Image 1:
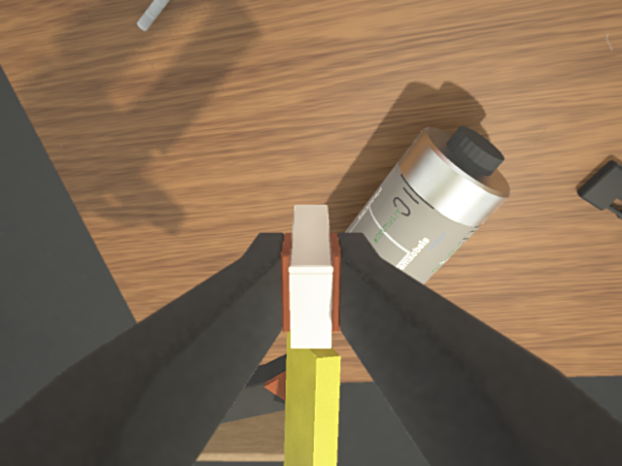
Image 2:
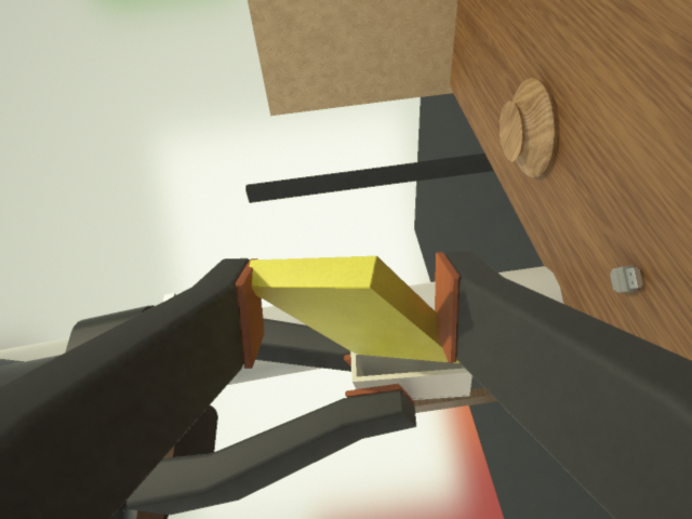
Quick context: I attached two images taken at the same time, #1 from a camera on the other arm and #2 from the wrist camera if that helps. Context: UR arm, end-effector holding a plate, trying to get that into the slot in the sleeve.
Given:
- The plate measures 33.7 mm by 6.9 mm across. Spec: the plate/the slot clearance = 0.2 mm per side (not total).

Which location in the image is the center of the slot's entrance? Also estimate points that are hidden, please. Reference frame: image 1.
(310, 305)
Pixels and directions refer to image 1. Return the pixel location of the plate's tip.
(311, 336)
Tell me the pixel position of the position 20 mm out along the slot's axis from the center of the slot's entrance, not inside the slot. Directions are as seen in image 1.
(310, 357)
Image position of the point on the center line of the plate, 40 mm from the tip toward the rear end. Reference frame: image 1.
(307, 456)
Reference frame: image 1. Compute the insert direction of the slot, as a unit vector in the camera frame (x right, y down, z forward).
[0.00, -0.89, -0.45]
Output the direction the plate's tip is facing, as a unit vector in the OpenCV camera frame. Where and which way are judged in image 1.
[0.03, -0.99, -0.12]
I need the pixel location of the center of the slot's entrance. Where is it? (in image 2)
(409, 361)
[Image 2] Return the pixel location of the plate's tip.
(407, 347)
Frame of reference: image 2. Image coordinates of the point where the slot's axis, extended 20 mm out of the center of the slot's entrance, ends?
(405, 336)
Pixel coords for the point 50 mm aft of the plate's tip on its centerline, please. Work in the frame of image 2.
(315, 280)
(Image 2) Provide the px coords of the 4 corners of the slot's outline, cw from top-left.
(355, 354), (463, 345), (466, 367), (356, 376)
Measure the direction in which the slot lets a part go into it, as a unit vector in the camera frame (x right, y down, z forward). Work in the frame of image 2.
[0.17, 0.52, 0.84]
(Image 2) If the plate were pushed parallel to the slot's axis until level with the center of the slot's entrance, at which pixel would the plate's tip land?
(410, 361)
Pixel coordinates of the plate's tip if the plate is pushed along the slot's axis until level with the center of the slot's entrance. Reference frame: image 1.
(311, 305)
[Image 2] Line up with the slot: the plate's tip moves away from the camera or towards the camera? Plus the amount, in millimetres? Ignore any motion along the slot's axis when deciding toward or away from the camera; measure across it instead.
0 mm
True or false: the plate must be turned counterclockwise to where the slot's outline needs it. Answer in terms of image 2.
True
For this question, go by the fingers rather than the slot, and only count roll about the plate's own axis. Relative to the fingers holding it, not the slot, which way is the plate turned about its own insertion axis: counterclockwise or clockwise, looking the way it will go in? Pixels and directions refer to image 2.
Clockwise
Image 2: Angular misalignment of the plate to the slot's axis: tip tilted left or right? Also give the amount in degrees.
Right, 20 degrees
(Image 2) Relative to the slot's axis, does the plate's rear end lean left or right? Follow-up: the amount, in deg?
Left, 20 degrees
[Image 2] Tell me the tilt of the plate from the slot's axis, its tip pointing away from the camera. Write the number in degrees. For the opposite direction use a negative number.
0
